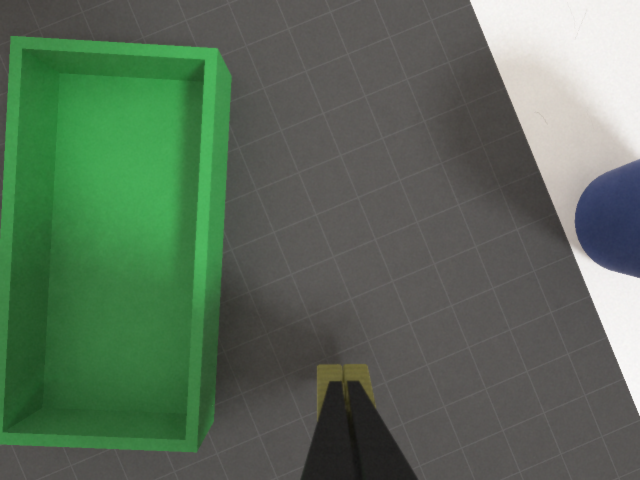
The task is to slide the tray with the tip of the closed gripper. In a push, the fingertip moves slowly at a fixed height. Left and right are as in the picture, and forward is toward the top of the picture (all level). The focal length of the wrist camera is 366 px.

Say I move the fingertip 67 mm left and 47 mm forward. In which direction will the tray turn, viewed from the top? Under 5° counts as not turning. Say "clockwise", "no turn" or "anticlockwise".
no turn

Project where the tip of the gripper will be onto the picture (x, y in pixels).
[154, 254]

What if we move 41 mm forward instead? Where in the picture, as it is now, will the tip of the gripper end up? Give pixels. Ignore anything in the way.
[341, 270]

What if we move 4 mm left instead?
[329, 382]

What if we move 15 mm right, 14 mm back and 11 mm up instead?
[389, 438]

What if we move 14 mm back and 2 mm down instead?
[340, 418]
